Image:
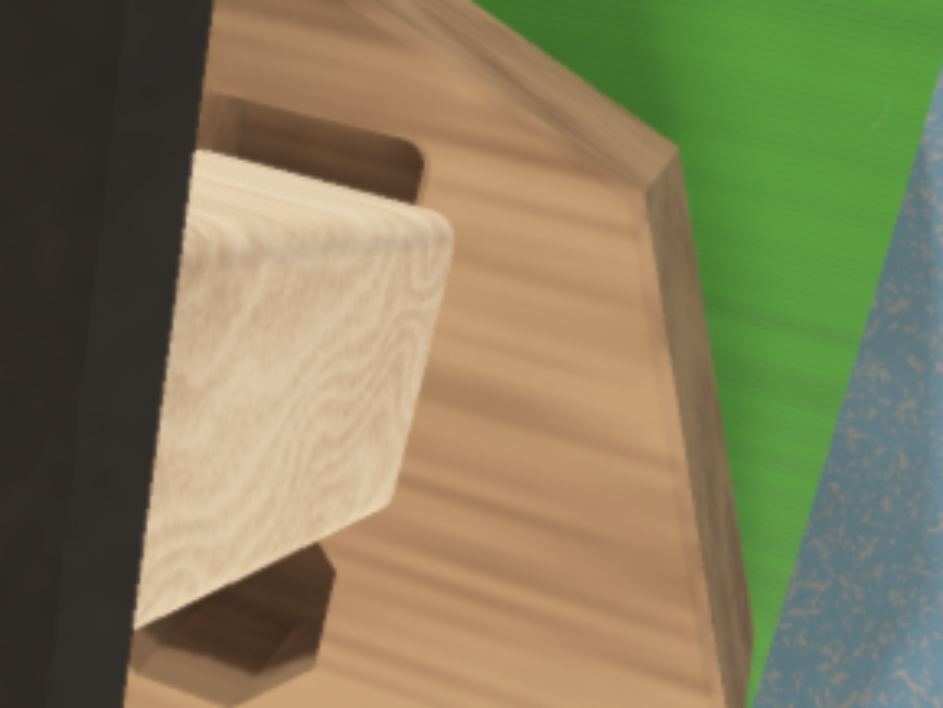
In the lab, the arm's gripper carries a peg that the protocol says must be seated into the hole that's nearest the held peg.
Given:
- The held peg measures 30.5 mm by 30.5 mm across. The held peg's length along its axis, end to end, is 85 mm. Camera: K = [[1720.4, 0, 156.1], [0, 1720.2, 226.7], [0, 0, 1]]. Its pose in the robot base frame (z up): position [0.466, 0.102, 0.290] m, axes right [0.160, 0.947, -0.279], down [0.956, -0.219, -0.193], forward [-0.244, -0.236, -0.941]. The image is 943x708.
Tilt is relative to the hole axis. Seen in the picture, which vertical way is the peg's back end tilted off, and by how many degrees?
Up, 8°
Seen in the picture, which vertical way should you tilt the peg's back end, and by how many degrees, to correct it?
Down, 8°
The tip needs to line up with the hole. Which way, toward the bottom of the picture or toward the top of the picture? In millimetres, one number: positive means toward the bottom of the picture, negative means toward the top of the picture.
-2.9
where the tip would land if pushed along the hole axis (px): x=366, y=270
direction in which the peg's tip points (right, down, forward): [0.45, -0.02, 0.89]
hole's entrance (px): x=275, y=239
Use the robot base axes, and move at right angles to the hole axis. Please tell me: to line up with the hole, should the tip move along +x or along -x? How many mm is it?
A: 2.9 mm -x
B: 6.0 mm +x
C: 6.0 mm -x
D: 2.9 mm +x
C
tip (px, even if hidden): x=286, y=326
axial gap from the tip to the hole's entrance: 31.3 mm
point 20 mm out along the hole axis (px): x=219, y=269
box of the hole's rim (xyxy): [135, 84, 427, 395]
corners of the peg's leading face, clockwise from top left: x=195, y=158, x=450, y=227, x=382, y=503, x=137, y=417
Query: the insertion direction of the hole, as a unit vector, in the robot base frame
[-0.32, 0.17, -0.93]
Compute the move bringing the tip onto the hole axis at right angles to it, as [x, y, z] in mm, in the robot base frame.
[-6.0, -10.0, 0.3]
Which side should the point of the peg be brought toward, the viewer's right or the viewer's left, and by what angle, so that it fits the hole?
The viewer's left, 6°
